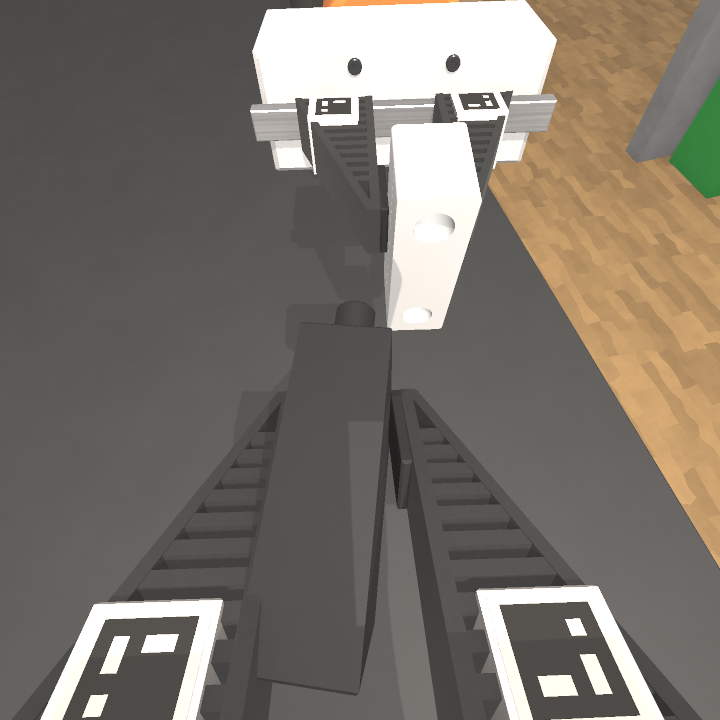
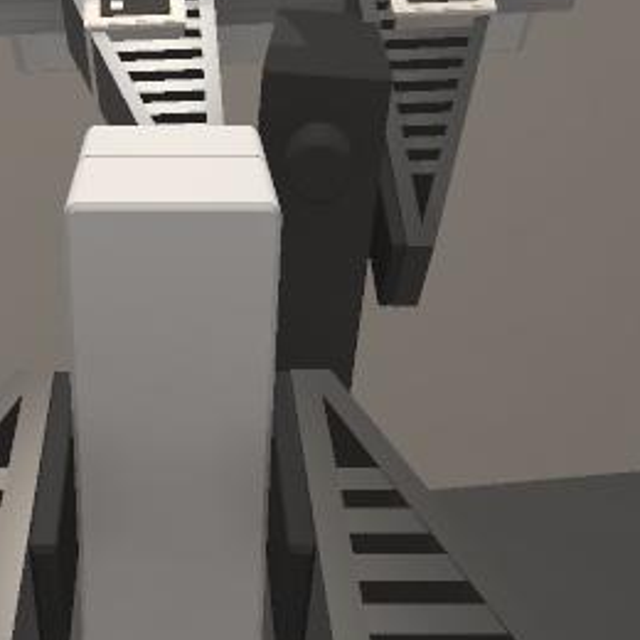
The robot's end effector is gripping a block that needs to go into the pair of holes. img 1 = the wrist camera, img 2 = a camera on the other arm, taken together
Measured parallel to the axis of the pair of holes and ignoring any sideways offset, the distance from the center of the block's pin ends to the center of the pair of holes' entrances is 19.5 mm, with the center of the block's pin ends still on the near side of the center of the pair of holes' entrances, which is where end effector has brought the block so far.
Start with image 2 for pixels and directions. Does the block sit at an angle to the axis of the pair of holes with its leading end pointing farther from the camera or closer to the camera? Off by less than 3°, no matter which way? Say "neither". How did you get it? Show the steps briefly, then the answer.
Leading end at [303, 310]
50 mm back along its center line: [308, 192]
If it were straight, that would be at [270, 189]
The difference has a component of 7.6 px farther from the camera
At about 5.38 px/mm, that's 7.6 / 5.38 = 1.4 mm
Its rear end leans asin(1.4 / 50) = 2° that way, so its leading end points closer to the camera
=> neither
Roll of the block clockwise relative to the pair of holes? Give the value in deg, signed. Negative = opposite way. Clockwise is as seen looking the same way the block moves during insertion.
-3
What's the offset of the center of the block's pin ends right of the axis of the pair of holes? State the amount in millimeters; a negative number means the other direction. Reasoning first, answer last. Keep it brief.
Leading end at [303, 310], pair of holes at [172, 365]
Gap along the axis ≈ 19.5 mm
Pushed straight in, it lands at [323, 383]
Its miss has a component of 147.4 px right
Scale that way ≈ 8.82 px/mm
Offset = 147.4 / 8.82 = 16.7 mm
=> 16.7
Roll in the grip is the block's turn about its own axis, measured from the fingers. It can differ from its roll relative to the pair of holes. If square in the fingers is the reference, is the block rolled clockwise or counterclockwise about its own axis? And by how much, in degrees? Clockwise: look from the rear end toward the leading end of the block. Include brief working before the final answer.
Across its leading end, its midline runs from [273, 307] to [334, 313]
Square in the fingers, that would run from [273, 309] to [334, 310]
So it's rolled about 5° counterclockwise
=> Counterclockwise, 5°
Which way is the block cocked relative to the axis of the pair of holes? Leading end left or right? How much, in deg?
Left, 8°
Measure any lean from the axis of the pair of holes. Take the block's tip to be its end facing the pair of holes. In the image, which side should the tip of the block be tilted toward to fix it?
Right
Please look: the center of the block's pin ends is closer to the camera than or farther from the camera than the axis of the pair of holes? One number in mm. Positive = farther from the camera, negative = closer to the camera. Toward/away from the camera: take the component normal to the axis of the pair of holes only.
4.9
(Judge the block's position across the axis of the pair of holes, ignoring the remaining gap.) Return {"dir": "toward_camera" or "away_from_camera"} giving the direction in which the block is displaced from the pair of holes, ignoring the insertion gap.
{"dir": "away_from_camera"}
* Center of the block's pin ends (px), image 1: [361, 349]
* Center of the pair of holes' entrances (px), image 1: [424, 278]
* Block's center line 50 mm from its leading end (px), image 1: [334, 568]
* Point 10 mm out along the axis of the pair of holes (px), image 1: [427, 310]
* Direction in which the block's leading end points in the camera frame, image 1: [0.11, -0.90, 0.41]
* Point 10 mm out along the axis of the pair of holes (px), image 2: [172, 326]
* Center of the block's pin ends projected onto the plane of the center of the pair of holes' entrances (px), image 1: [360, 285]
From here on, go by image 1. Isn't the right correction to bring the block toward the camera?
Yes
